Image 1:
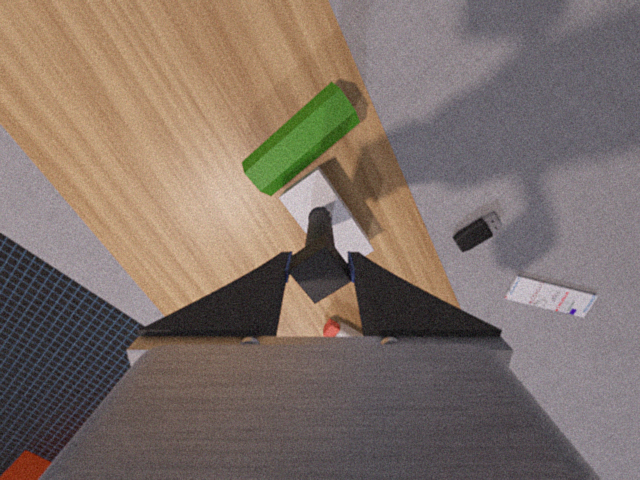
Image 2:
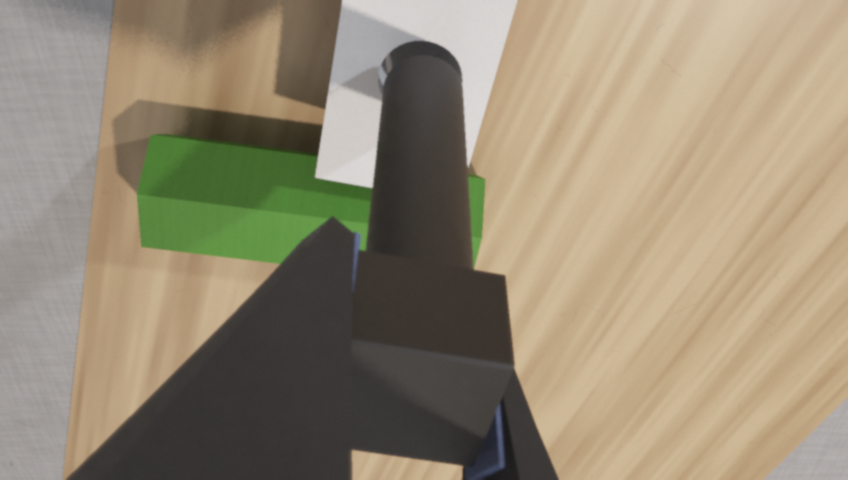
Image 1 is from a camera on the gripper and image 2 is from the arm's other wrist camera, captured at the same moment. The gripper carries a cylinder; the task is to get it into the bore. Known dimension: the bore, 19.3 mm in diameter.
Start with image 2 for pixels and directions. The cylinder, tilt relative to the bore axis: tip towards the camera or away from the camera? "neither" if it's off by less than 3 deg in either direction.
neither
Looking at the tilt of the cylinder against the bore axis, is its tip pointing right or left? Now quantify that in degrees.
0 deg
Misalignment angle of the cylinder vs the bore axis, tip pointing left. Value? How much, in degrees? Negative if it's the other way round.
0
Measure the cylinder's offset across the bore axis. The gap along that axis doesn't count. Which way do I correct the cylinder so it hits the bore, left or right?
left
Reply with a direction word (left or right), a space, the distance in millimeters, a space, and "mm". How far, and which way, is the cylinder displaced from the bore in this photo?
right 0.7 mm
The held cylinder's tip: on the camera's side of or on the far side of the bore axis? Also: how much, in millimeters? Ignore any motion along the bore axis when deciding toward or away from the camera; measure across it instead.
Camera's side, 0.4 mm
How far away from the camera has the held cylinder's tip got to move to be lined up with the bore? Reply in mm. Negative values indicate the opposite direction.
0.4
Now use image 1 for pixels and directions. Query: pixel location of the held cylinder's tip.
(320, 221)
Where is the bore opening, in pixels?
(320, 218)
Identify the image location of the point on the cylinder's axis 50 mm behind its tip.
(320, 245)
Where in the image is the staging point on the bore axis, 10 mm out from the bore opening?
(320, 222)
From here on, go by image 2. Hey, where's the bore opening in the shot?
(420, 80)
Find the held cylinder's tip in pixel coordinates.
(423, 92)
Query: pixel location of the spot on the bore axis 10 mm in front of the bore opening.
(419, 101)
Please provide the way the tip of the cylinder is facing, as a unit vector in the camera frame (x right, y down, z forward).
[0.02, -0.62, 0.78]
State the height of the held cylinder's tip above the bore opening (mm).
6.7 mm
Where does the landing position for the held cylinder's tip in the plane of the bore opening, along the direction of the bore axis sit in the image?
(423, 79)
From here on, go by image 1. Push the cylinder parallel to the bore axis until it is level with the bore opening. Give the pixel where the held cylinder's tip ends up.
(320, 219)
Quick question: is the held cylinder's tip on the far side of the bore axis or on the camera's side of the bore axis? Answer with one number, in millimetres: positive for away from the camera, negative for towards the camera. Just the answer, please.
0.7
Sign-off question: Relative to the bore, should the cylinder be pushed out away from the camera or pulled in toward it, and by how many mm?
In toward the camera, 0.7 mm
